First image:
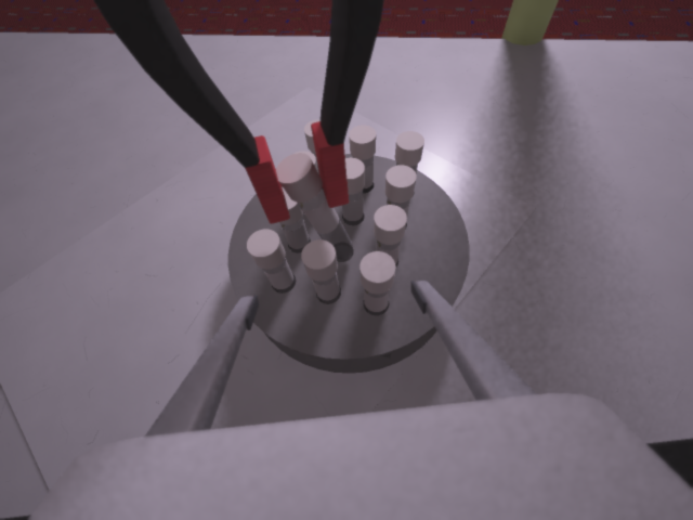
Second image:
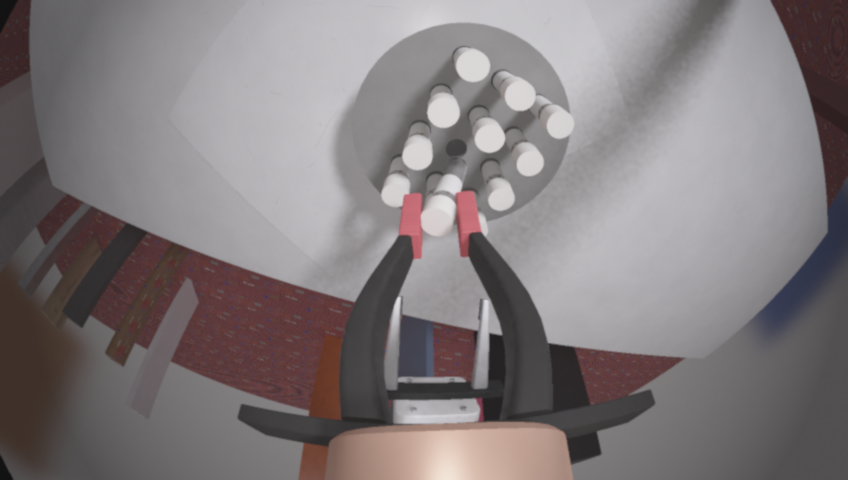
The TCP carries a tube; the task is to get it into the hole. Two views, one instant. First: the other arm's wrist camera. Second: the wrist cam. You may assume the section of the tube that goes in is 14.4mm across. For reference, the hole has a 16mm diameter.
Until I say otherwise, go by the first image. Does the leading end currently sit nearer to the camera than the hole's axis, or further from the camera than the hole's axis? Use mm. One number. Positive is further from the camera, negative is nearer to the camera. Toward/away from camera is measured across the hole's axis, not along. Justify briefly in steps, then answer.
The first image: leading end at (348, 258), hole at (341, 252)
The second image: leading end at (459, 160), hole at (456, 148)
Let g be the gap along the axis, d the offset away from the first image's camera, and s the offset to the right in the first image
s ≈ 3.5 mm
In the first image it looks -4.7 mm out along the axis: 0.52 g + 0.85 d - 0.01 s = -4.7
In the second image it looks 8.8 mm out along the axis: 0.4 g - 0.87 d + 0.3 s = 8.8
Solving: g = 3.2 mm, d = -7.4 mm
So: -7.4
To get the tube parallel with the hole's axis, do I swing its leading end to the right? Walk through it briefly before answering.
Leading end at (348, 258)
50 mm back along its center line: (320, 213)
If it were straight, that would be at (342, 209)
The difference has a component of 21.9 px to the left
At about 1.92 px/mm, that's 21.9 / 1.92 = 11.4 mm
Its back end leans asin(11.4 / 50) = 13° that way, so its leading end points to the right
So: no
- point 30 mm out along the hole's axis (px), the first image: (338, 225)
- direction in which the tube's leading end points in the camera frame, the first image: [0.29, 0.47, 0.84]
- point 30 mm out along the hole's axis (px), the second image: (459, 166)
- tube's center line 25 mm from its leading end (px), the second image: (454, 173)
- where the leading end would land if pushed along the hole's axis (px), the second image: (459, 158)
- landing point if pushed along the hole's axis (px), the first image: (348, 260)
